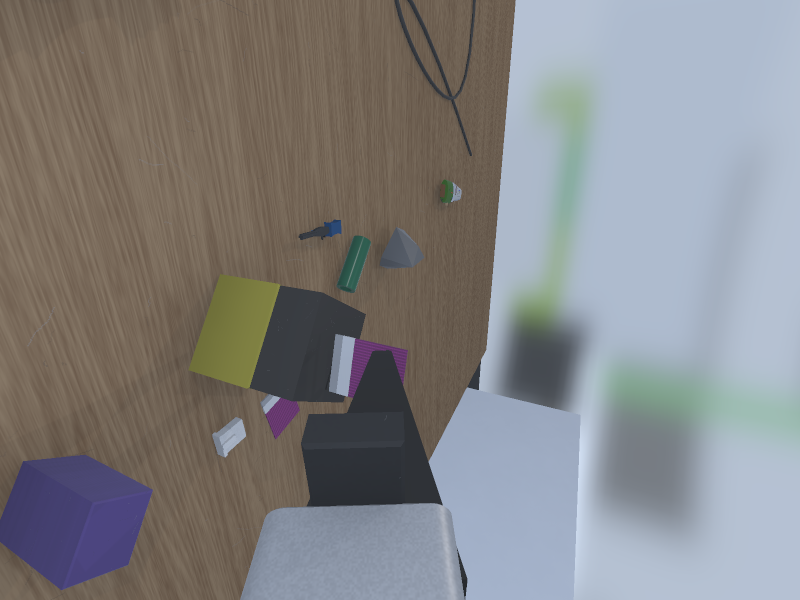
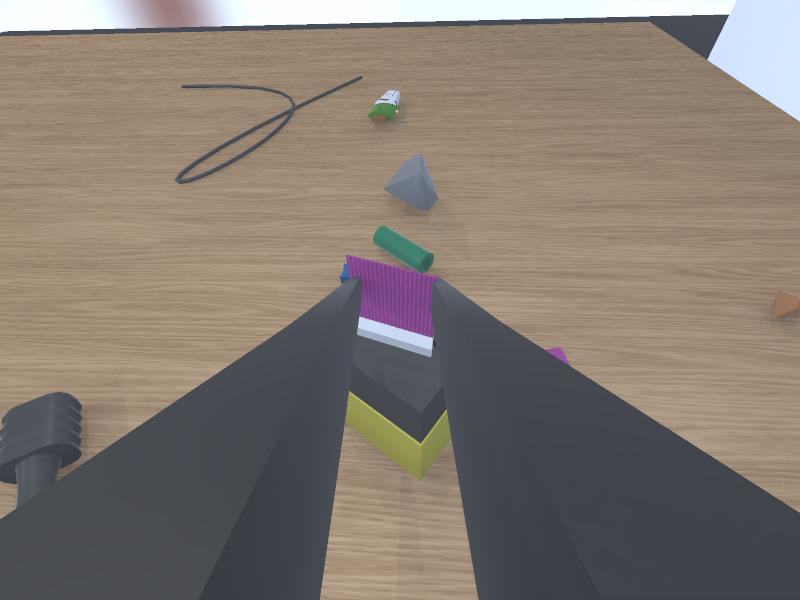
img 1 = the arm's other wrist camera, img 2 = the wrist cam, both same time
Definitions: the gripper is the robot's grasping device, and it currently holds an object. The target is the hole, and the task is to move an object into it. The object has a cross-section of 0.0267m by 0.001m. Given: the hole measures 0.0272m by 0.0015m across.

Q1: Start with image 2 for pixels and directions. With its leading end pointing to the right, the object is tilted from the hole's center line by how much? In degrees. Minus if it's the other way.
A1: -1.4

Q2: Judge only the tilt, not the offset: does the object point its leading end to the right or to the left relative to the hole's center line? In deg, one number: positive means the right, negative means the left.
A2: -1.4

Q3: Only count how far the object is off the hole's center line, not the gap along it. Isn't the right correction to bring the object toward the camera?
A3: No

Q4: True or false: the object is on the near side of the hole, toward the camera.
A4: True

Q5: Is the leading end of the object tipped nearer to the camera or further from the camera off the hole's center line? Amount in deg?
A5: nearer, 1.1 degrees

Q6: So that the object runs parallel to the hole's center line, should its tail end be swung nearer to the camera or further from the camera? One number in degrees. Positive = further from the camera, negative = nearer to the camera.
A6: -1.1

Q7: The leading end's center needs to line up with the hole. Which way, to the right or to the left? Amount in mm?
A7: right, 8.3 mm

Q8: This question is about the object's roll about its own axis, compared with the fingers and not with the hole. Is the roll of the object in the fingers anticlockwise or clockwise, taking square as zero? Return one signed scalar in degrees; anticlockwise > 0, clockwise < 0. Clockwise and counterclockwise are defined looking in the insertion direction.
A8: -22.1

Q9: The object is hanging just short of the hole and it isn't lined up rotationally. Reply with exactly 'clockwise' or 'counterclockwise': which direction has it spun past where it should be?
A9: counterclockwise

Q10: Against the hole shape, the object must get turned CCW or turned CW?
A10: CW
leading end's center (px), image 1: [332, 362]
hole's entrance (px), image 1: [333, 361]
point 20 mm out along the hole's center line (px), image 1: [368, 370]
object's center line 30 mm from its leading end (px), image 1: [392, 378]
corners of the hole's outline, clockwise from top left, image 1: [339, 334], [341, 335], [326, 389], [325, 389]
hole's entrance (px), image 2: [416, 332]
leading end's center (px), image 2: [393, 344]
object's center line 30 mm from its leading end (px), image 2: [391, 279]
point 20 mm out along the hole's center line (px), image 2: [416, 295]
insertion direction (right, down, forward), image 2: [0.03, 0.67, 0.74]
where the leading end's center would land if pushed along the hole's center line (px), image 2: [394, 357]
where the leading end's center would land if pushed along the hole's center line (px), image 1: [318, 359]

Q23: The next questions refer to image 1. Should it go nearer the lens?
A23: No
